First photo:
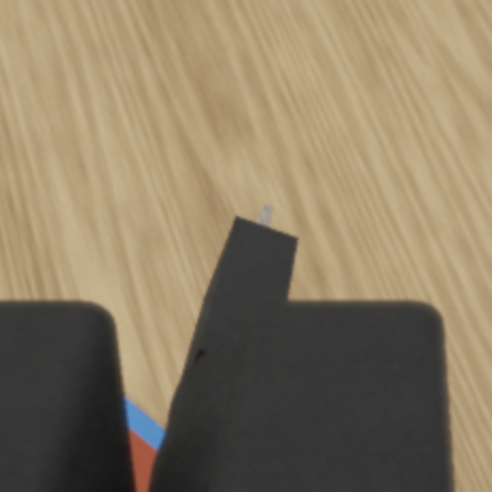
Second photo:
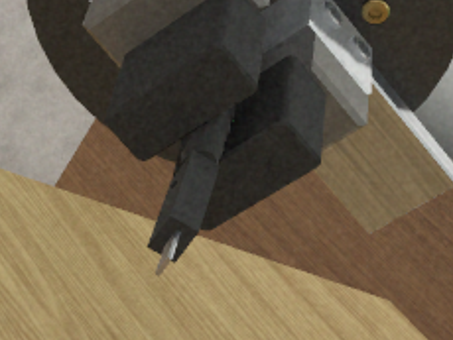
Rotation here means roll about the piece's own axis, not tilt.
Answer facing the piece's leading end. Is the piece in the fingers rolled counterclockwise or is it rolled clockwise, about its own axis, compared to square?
Counterclockwise

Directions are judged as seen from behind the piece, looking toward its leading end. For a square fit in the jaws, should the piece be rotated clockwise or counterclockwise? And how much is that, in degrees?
22° counterclockwise
